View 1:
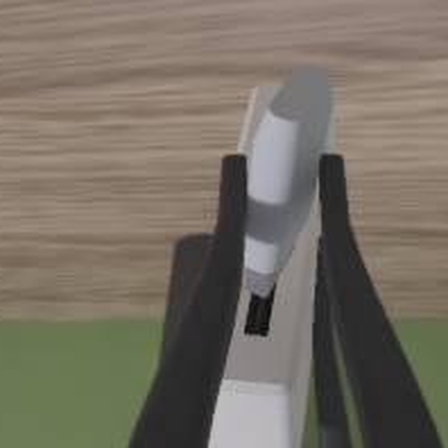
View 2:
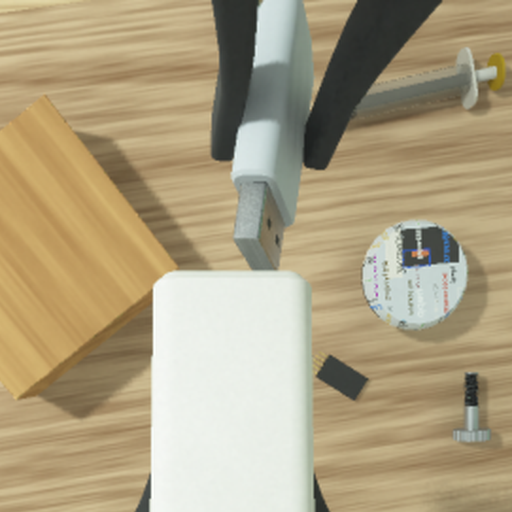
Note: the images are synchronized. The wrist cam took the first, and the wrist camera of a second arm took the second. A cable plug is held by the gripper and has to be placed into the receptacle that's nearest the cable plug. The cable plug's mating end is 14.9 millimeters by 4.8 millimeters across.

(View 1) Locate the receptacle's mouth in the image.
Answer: (260, 305)
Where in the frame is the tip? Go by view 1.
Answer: (270, 268)
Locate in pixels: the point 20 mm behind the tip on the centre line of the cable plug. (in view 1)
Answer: (281, 200)
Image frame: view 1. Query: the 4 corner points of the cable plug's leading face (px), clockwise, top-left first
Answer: (274, 238), (295, 247), (265, 299), (243, 290)
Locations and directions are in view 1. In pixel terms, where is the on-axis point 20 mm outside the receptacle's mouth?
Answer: (256, 241)
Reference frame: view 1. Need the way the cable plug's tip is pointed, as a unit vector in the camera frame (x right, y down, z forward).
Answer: [-0.14, 0.68, 0.71]
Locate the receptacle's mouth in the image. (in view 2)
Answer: (244, 312)
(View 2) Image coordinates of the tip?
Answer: (256, 258)
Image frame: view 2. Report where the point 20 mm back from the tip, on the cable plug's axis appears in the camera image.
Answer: (271, 151)
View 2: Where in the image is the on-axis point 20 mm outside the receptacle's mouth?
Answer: (244, 201)
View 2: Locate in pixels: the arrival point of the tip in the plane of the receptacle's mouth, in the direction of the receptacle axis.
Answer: (256, 315)
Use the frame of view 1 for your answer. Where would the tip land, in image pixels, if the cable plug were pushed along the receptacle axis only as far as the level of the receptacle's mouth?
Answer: (272, 299)
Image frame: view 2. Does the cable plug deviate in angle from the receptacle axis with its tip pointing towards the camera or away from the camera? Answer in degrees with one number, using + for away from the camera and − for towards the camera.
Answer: 0
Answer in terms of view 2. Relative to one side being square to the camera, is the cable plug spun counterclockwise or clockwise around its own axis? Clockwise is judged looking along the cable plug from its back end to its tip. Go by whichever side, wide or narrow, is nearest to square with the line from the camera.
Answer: clockwise
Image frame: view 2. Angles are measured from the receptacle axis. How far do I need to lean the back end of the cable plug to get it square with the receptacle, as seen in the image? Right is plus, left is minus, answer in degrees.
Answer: -8°
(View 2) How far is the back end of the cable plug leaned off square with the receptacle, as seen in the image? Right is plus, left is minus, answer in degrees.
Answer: 8°
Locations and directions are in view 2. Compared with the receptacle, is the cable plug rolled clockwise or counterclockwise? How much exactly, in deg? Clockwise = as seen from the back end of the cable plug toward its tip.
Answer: 16 degrees clockwise
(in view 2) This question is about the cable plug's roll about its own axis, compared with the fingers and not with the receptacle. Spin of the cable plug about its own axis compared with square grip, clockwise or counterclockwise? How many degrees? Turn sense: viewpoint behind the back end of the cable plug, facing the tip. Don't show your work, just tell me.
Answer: 24 degrees clockwise
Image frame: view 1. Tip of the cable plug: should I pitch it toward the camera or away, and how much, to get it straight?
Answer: Toward, 2°
